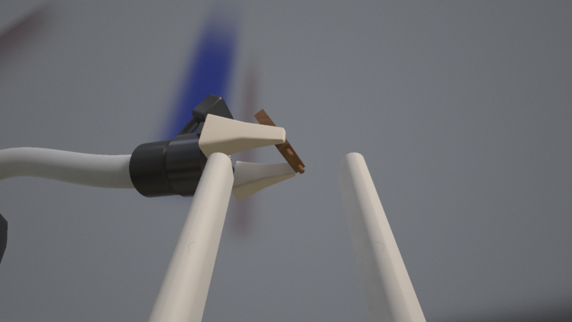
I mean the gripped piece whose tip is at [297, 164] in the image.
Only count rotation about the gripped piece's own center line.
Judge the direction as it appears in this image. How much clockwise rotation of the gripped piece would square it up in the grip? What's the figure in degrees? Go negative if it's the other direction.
11
